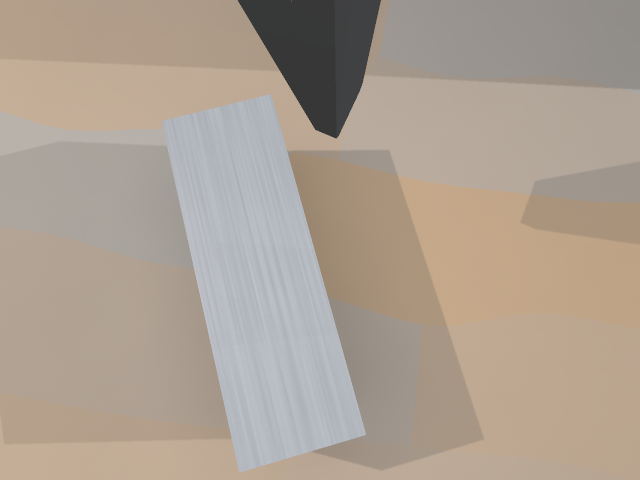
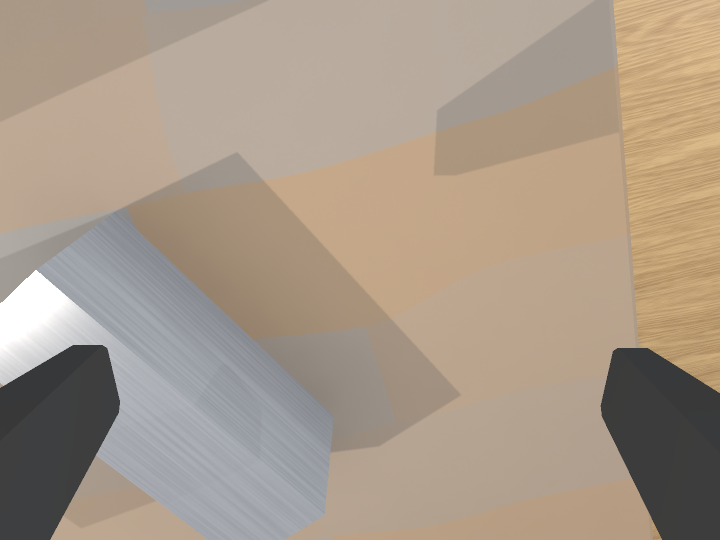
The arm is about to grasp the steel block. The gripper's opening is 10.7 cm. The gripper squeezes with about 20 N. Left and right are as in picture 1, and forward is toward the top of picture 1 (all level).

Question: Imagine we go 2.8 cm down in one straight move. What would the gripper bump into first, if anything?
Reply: Nothing
